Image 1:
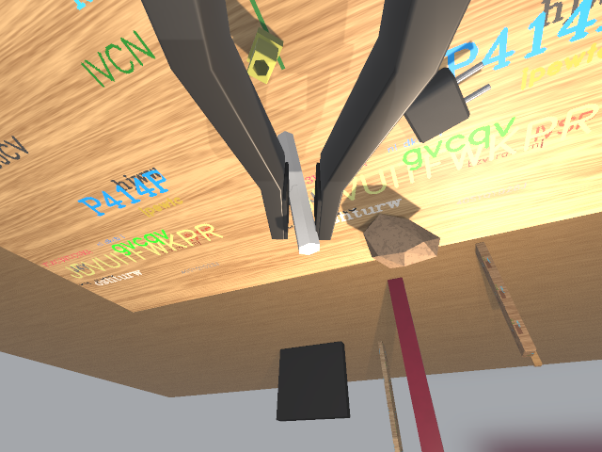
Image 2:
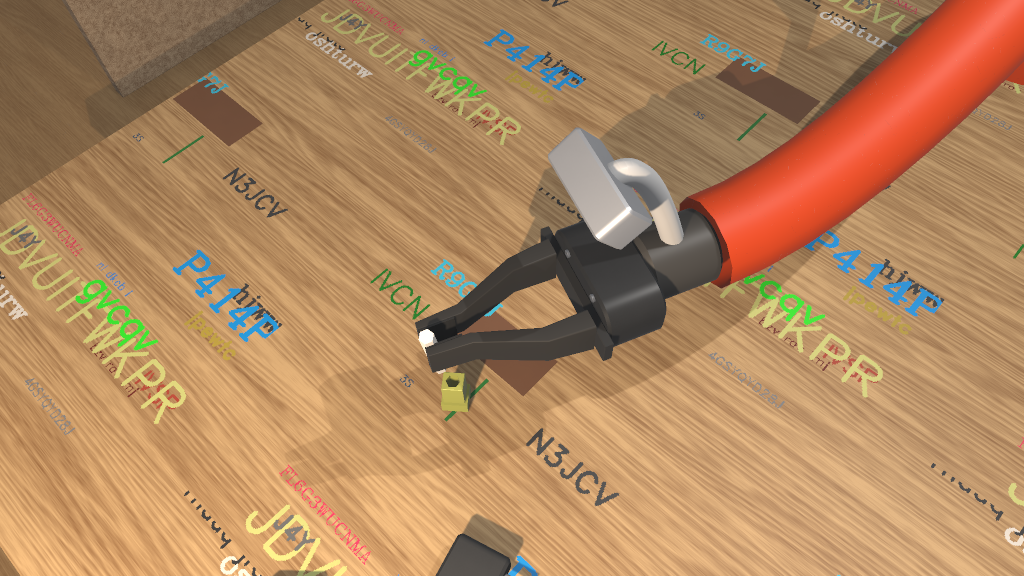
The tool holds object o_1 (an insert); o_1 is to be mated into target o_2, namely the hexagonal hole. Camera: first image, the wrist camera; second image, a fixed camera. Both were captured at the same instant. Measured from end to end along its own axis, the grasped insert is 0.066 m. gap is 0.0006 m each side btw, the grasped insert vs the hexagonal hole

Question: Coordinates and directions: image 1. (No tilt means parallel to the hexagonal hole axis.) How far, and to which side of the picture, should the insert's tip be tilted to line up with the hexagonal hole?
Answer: 11° to the right
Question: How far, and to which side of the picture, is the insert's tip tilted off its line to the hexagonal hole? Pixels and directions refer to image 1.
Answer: 11° to the left
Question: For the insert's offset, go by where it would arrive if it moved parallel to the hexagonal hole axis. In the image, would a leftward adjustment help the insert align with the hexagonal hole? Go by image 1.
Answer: Yes
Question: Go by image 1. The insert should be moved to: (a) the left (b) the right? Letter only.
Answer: a
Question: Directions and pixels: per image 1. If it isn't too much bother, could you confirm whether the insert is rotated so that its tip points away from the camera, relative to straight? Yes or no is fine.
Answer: No
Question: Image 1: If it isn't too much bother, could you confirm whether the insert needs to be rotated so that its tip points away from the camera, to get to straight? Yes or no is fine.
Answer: Yes
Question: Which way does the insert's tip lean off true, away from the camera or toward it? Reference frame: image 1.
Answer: Toward
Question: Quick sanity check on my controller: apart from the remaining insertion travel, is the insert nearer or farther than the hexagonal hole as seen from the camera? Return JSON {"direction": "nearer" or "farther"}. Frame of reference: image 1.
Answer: {"direction": "farther"}
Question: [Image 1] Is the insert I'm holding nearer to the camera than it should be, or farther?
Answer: It's farther than it should be.
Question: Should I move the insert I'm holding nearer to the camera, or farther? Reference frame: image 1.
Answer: I should move it nearer.
